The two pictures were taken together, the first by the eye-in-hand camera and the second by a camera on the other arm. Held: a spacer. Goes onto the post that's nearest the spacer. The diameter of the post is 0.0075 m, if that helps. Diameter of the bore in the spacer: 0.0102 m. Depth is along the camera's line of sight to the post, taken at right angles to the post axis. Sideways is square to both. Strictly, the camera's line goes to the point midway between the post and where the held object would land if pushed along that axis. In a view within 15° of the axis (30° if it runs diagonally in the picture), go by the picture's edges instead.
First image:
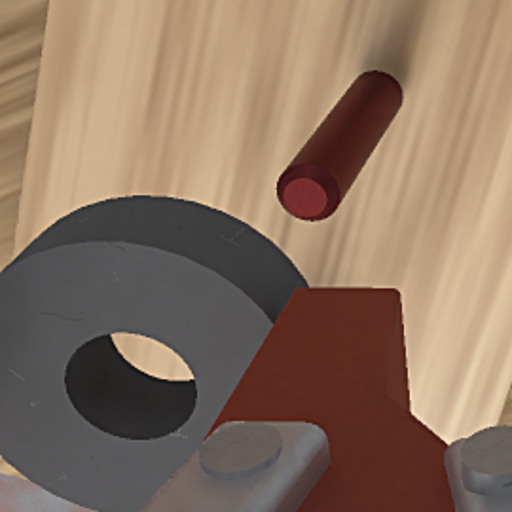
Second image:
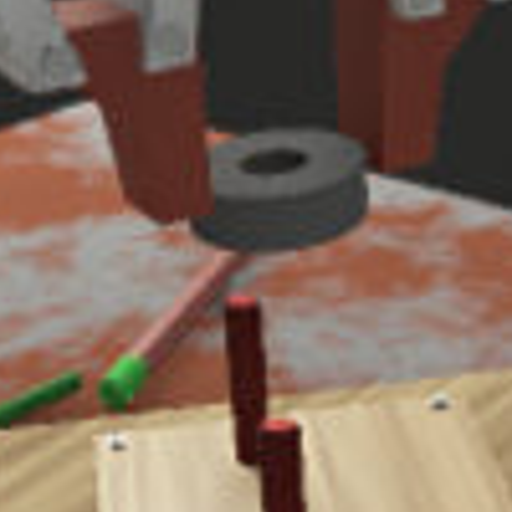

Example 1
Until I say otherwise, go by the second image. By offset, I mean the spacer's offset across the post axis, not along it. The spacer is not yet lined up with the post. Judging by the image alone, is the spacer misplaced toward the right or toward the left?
Toward the right
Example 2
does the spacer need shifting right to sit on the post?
no
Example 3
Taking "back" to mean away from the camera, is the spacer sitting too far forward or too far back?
too far forward
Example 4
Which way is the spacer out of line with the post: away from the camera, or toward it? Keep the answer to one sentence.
It is out of line toward the camera.
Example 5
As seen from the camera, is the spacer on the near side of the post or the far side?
near
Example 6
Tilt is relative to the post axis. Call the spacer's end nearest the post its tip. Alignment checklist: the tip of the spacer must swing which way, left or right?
left
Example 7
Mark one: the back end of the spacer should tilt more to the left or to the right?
right
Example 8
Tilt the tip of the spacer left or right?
Left
